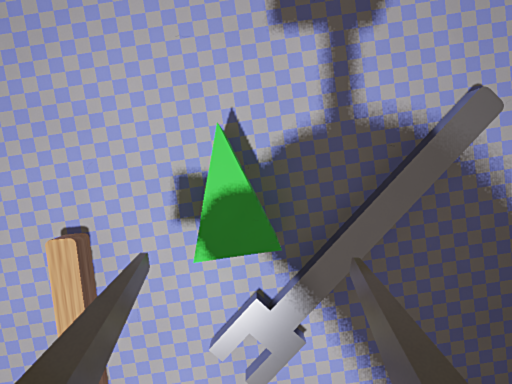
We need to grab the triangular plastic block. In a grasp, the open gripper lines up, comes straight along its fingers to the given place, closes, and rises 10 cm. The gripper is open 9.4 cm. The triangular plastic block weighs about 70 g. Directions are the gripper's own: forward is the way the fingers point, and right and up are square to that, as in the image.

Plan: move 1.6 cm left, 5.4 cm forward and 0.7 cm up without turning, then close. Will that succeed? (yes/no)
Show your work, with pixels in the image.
Open fingertips: (149, 195) and (301, 199)
Their height above the table: 2.3 cm
Way in: clear.
The fingers overlap it by 1.9 cm from their tips.
Width at the pads: 3.7 cm
Once gripped, the pads press on it about 20° from head-on.
Weight: about 70 g
Center of mass: (233, 208)
The pads can hold that.
Answer: yes

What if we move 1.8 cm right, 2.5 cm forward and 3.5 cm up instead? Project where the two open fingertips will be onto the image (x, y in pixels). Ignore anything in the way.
(193, 171) and (383, 176)

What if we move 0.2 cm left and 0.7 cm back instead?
(140, 269) and (351, 274)
